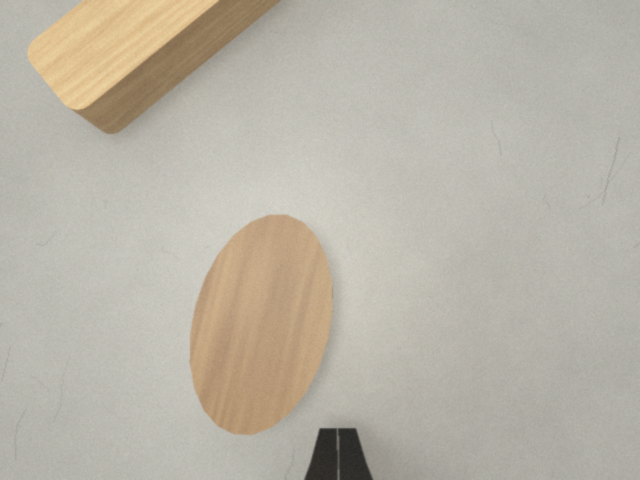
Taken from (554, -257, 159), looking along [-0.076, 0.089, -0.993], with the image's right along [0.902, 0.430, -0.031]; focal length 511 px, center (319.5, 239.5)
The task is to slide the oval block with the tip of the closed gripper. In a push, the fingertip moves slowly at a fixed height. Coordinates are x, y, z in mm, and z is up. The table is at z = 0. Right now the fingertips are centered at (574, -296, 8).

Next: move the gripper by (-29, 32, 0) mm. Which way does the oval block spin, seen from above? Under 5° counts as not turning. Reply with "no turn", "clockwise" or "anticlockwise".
anticlockwise
